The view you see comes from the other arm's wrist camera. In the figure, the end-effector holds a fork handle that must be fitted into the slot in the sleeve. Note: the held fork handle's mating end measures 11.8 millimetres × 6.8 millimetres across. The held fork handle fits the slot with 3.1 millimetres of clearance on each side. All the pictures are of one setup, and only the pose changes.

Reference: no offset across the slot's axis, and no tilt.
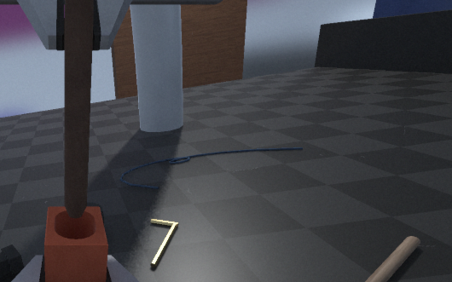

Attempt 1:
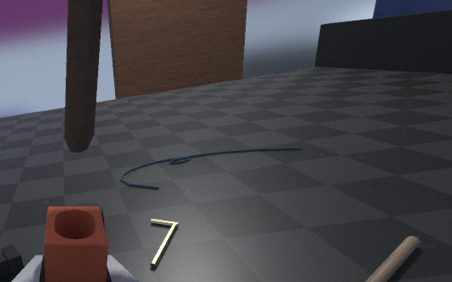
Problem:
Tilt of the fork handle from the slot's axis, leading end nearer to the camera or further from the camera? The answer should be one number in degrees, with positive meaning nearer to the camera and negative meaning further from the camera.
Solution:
+1
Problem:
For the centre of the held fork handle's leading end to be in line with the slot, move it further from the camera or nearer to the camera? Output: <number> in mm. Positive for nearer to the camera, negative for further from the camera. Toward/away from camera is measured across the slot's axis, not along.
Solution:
+4.0
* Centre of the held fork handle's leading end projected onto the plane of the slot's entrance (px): (77, 217)

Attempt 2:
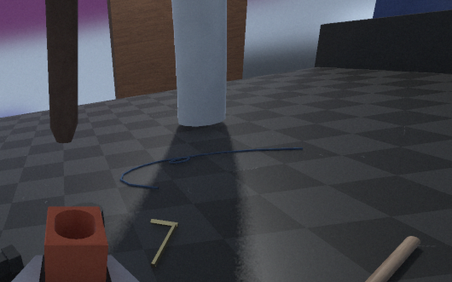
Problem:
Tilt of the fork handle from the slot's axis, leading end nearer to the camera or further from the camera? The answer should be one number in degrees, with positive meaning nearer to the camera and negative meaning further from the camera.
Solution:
0
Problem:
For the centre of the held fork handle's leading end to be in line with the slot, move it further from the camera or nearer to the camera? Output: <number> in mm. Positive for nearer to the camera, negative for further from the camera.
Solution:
-4.1
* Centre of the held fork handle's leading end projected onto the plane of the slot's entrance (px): (64, 229)

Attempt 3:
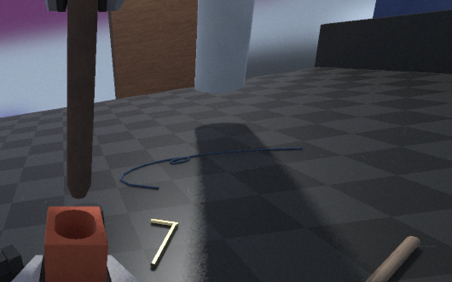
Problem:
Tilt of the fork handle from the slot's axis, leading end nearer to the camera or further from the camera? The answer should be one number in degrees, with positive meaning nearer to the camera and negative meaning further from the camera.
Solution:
0
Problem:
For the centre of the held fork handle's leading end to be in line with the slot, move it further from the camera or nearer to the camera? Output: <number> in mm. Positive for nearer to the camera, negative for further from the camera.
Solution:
-2.8
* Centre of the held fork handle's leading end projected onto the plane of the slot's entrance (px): (77, 228)

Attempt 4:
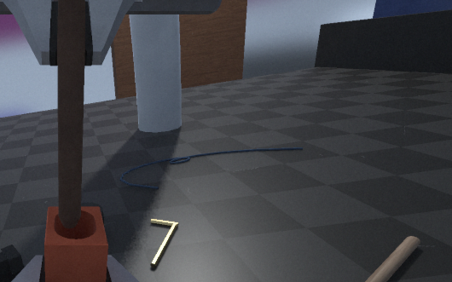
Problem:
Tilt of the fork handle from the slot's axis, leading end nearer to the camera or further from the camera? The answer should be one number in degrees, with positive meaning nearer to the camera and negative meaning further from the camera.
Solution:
0
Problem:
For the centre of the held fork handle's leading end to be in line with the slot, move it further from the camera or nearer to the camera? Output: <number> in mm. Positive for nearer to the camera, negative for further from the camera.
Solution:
+0.1
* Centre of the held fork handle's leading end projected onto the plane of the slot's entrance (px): (69, 223)

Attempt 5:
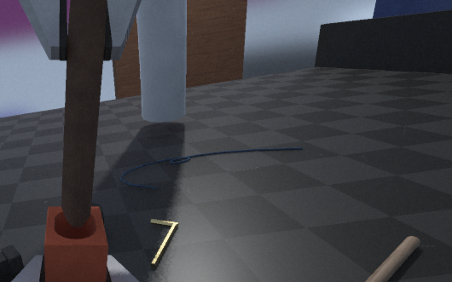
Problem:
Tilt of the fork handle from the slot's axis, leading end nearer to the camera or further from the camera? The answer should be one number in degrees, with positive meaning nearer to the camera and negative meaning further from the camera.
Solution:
0
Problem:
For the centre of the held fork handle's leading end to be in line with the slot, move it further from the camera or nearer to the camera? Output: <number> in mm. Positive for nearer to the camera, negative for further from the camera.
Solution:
-1.3
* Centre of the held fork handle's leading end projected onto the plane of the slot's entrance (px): (74, 225)
